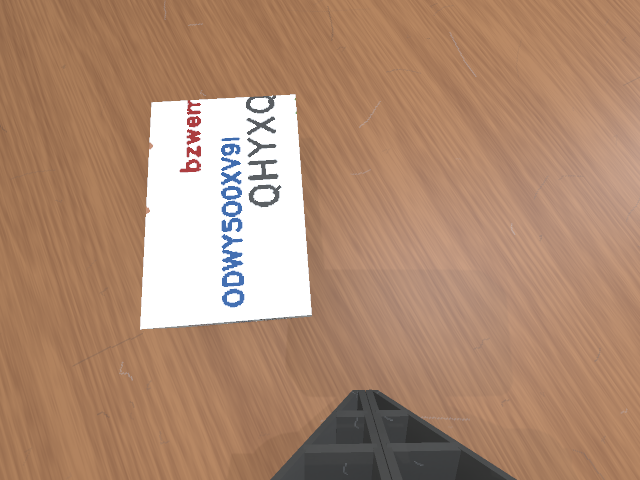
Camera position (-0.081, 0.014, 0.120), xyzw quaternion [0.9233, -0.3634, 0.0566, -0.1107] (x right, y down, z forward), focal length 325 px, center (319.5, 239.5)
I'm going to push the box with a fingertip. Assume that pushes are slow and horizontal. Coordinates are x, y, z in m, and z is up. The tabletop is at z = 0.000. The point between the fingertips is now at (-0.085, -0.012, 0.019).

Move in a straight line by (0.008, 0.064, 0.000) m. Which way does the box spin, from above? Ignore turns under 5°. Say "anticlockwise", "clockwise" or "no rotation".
no rotation

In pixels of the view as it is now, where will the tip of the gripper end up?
(242, 224)

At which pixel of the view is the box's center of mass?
(236, 215)

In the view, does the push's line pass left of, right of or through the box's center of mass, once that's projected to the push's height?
Through it
